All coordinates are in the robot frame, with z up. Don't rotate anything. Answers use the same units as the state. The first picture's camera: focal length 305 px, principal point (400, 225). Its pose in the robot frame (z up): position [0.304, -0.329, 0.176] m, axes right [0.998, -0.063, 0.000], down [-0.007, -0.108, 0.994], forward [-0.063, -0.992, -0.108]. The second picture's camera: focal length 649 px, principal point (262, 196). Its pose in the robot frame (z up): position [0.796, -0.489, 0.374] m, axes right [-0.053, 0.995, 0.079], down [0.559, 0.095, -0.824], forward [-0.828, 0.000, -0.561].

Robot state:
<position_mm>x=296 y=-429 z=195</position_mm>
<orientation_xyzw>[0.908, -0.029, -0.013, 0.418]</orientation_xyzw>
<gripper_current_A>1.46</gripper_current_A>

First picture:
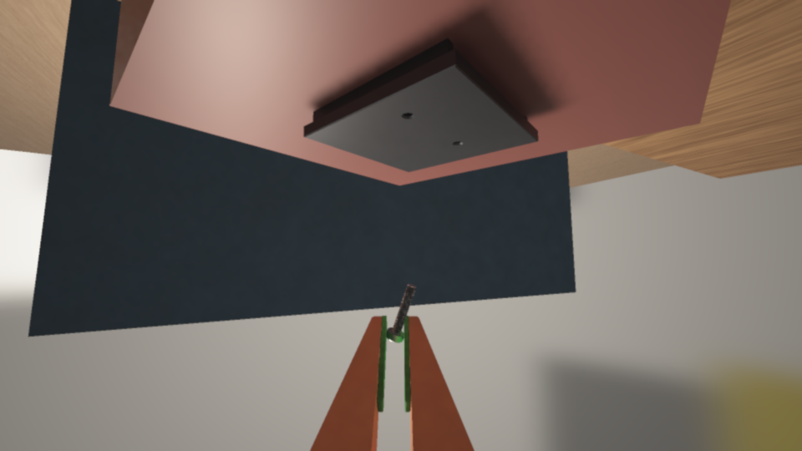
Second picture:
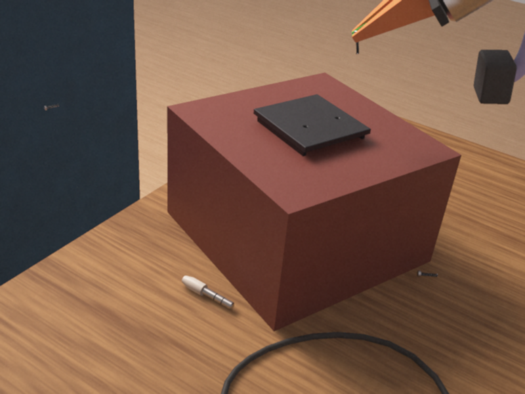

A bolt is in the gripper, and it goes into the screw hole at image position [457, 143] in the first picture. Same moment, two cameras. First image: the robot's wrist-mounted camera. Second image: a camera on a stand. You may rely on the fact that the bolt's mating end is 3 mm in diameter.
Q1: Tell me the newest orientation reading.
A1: [0.908, -0.029, -0.013, 0.418]

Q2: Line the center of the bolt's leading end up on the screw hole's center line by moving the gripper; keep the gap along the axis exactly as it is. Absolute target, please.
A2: x=315 y=-464 z=195
